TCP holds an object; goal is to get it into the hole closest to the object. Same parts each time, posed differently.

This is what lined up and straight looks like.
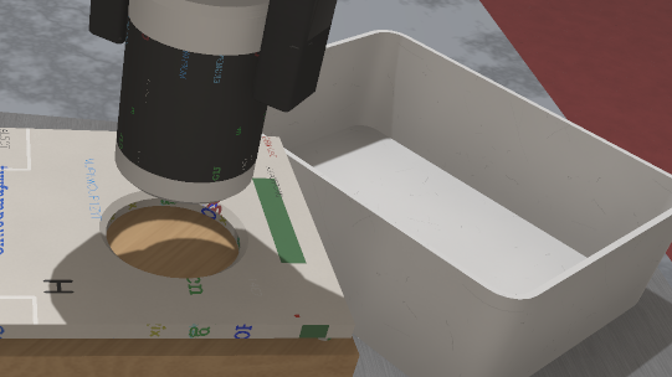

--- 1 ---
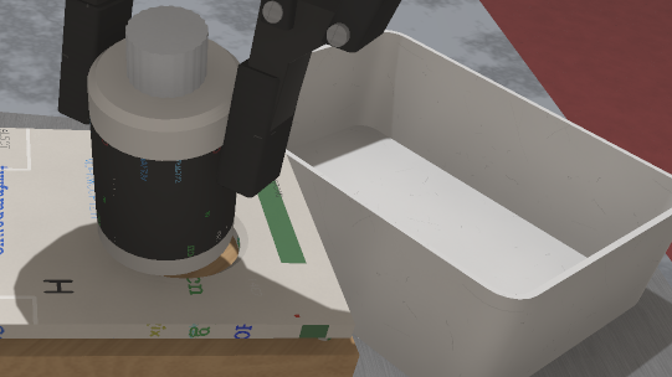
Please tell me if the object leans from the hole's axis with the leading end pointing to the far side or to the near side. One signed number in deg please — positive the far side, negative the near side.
+11.1
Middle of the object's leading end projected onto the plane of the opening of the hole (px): (163, 240)

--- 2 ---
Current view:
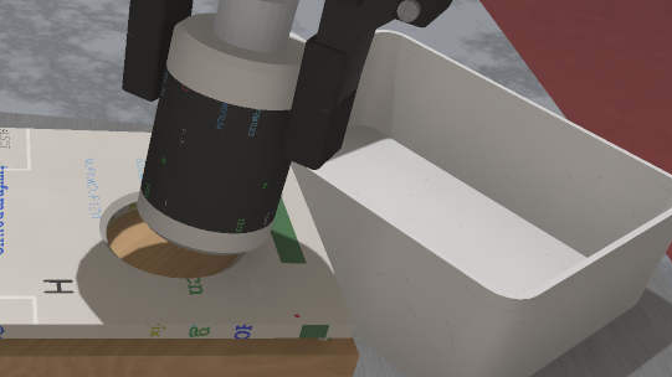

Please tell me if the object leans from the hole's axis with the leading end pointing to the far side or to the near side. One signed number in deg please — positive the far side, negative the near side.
-6.8
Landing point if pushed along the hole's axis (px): (198, 240)

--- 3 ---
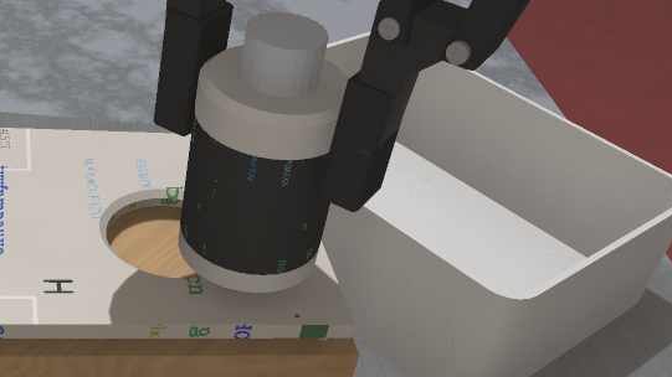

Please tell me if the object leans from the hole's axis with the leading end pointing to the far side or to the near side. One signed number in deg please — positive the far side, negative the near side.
+1.8
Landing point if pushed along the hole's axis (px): (243, 265)

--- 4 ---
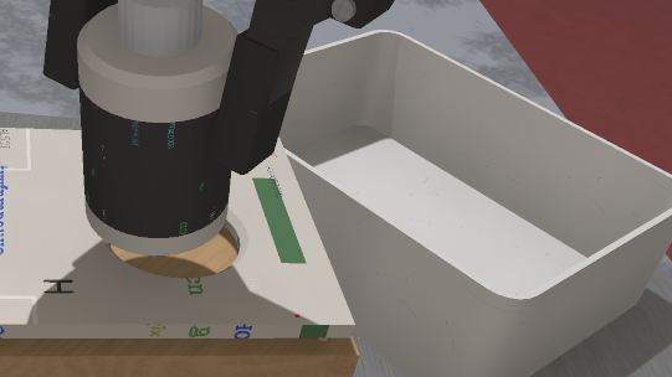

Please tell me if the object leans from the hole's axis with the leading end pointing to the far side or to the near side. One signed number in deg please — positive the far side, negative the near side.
+6.6
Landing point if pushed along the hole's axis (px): (151, 252)

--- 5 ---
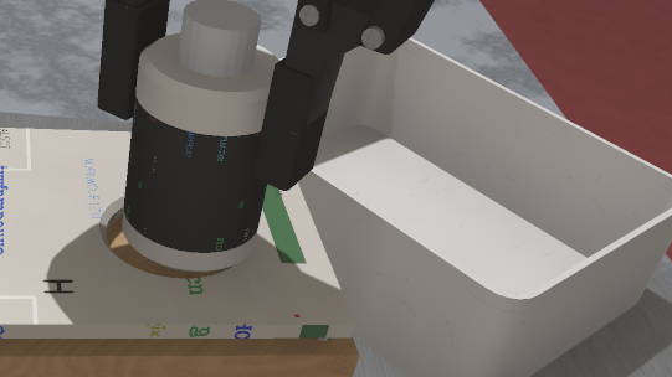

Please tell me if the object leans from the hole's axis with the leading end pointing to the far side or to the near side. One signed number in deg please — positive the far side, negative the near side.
-1.6
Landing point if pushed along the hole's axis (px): (187, 238)
